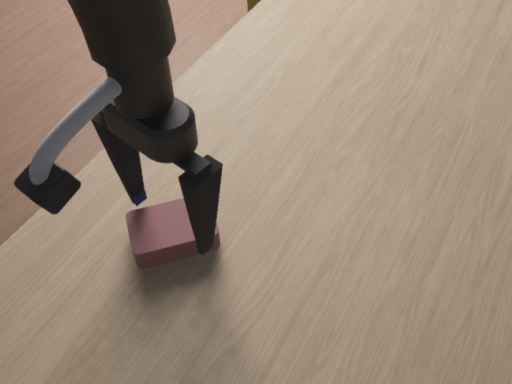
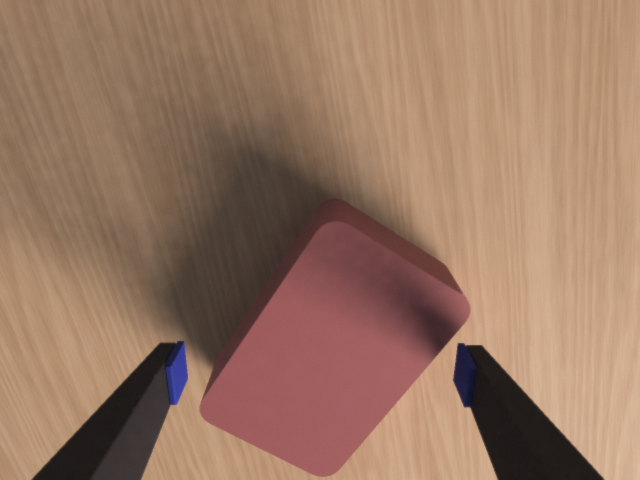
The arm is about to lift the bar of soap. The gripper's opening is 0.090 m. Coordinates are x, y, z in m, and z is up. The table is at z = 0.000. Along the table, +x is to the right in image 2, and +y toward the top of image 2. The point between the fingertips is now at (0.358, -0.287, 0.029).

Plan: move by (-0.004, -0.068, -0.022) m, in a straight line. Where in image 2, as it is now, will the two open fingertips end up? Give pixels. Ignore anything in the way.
(207, 462) and (417, 464)

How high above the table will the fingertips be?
0.007 m

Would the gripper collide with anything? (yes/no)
no

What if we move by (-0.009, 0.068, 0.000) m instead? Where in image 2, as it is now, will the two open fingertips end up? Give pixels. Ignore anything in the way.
(133, 156) and (448, 158)

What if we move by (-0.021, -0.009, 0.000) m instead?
(126, 381) and (389, 383)
